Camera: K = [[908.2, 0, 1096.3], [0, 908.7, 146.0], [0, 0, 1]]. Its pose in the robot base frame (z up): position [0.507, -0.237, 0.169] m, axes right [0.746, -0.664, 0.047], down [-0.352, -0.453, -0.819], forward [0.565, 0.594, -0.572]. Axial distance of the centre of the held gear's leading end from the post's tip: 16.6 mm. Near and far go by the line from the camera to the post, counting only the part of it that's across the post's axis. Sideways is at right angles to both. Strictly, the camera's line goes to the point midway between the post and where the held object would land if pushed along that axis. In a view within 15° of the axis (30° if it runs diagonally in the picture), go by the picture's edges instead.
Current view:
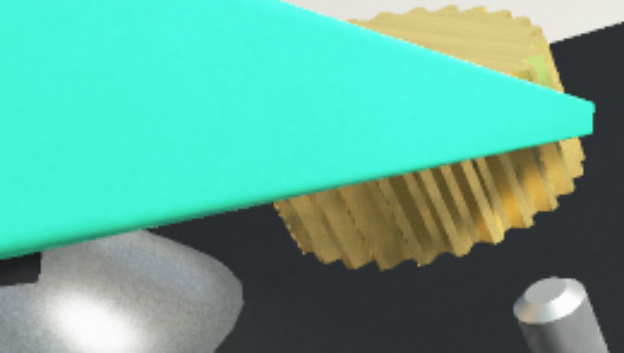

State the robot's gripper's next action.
Shift the held gear 6 mm right and 10 mm towards the camera. Then slide it straight on.

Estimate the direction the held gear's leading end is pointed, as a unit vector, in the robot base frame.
[-0.01, -0.01, -1.00]

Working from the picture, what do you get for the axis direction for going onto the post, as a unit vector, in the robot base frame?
[0.00, 0.00, -1.00]

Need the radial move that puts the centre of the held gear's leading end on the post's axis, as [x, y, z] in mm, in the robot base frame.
[5.8, -10.2, 0.0]

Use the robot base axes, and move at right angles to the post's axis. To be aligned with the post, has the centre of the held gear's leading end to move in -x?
no
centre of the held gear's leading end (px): (447, 186)
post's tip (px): (545, 290)
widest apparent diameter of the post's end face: 44 px
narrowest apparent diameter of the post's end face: 23 px
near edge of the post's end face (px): (550, 301)
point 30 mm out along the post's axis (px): (478, 128)
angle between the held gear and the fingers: 56°
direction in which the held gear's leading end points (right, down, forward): [-0.05, 0.83, 0.56]
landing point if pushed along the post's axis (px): (485, 271)
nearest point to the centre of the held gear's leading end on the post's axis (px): (510, 205)
